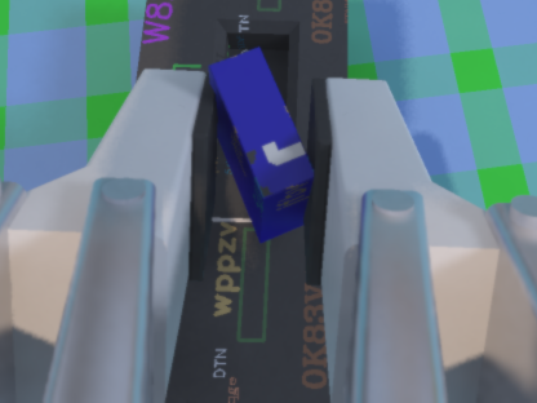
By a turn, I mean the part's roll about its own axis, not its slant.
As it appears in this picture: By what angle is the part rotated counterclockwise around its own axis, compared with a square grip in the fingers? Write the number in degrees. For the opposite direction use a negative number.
25
